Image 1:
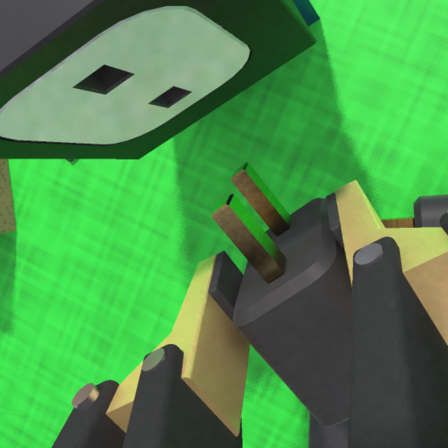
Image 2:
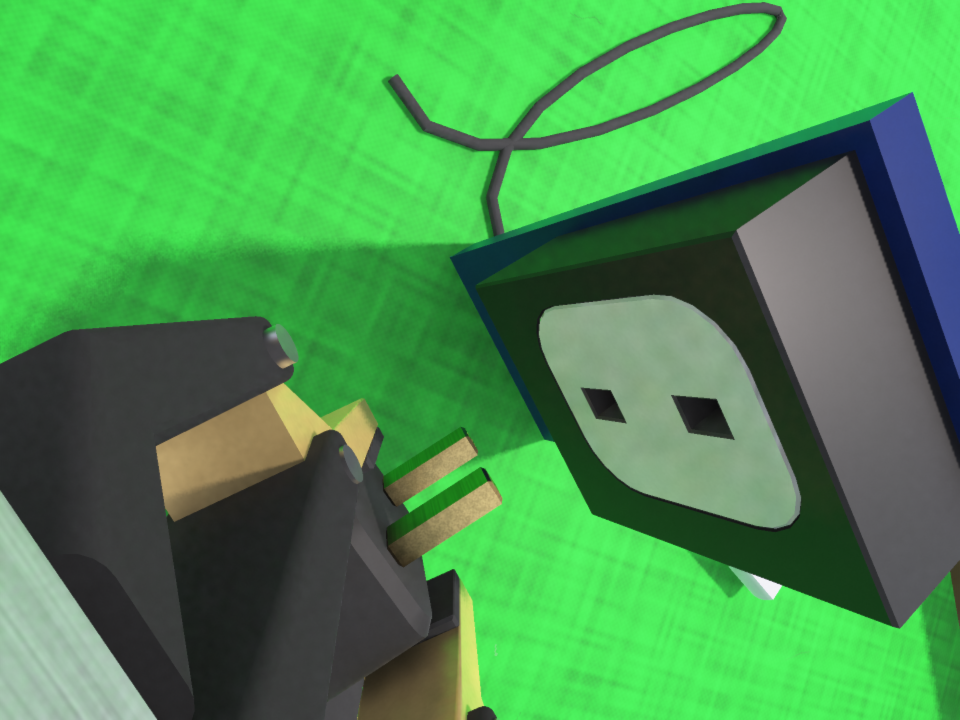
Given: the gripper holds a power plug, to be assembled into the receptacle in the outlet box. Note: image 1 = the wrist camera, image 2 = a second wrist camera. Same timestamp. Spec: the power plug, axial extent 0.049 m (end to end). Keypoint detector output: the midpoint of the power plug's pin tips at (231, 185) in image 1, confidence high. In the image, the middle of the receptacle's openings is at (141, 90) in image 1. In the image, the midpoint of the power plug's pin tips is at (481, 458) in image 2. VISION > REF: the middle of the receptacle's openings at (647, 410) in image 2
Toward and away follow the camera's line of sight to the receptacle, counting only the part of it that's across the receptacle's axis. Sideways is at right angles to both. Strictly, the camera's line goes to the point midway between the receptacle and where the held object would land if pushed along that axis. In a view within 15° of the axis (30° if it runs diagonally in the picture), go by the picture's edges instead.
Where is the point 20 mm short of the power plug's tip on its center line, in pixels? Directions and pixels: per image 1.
(289, 256)

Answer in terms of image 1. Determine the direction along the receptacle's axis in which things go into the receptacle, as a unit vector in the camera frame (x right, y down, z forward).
[-0.50, -0.87, 0.07]

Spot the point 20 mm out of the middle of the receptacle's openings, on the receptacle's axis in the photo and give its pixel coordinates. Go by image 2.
(544, 489)

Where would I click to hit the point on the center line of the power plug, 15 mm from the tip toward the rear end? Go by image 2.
(402, 509)

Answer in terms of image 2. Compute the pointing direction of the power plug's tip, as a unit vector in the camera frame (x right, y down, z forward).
[0.84, -0.54, 0.04]

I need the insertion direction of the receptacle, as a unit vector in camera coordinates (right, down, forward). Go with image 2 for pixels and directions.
[0.78, -0.51, 0.36]

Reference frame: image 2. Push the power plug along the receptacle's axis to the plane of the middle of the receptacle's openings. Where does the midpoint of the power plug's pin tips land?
(569, 395)

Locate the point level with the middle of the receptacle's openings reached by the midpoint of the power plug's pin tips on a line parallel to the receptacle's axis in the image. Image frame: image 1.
(186, 105)

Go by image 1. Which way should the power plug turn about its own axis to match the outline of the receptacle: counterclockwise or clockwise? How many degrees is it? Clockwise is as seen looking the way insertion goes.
0°

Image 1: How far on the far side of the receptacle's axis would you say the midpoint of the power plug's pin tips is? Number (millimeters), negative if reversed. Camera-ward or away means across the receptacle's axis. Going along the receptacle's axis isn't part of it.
19.2

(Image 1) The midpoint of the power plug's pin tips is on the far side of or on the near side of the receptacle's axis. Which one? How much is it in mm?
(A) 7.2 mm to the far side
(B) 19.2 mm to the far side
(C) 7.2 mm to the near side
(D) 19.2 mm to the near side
B

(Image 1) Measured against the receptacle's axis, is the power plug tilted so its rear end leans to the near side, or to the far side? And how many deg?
16° to the far side

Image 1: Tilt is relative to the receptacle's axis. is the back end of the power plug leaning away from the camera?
yes

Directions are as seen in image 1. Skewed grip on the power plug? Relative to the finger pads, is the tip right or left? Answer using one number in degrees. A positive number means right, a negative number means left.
-6

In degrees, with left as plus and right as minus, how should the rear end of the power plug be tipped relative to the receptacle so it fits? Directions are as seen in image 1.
+10°
